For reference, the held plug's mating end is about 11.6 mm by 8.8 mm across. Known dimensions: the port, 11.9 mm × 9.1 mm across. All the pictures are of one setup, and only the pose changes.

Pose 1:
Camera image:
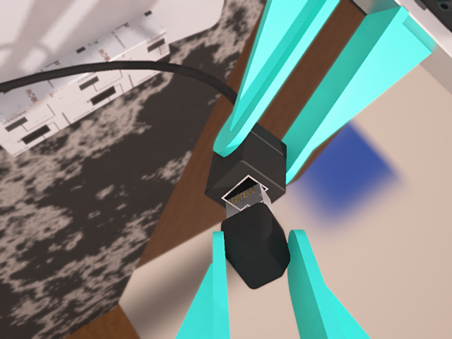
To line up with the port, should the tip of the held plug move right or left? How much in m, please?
Left, 0.001 m

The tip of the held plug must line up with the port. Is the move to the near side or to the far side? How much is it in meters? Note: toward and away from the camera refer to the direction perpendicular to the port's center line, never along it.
Near side, 0.001 m

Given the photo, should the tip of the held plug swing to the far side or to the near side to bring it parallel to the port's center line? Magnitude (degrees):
Near side, 13 degrees

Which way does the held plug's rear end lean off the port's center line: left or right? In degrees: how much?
Right, 8 degrees

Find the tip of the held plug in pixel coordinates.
(247, 199)

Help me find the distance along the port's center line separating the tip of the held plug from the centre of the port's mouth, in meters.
0.002 m

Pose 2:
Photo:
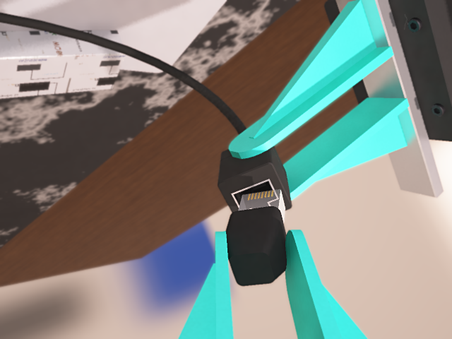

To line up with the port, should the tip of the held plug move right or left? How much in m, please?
Left, 0.003 m

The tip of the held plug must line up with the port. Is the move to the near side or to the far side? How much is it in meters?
Far side, 0.002 m

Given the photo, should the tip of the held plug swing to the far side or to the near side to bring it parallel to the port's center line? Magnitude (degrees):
Near side, 1 degree

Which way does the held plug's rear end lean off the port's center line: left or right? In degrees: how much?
Left, 7 degrees

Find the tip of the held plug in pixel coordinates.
(263, 201)

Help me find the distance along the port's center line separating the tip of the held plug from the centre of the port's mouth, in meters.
0.006 m

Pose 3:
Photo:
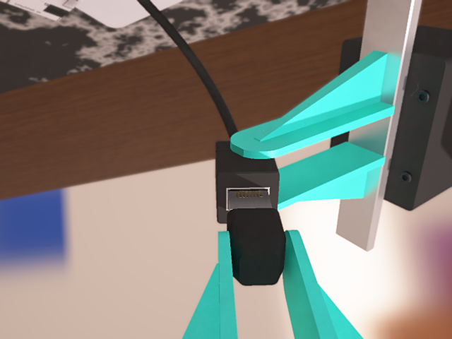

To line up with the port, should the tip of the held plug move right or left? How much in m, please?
0.000 m

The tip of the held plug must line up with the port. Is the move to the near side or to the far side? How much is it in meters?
0.000 m

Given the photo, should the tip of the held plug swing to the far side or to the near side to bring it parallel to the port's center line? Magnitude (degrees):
0 degrees

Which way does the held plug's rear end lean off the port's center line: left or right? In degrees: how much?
0 degrees

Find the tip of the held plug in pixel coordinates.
(247, 199)

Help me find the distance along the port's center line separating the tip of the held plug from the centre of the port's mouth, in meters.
0.000 m
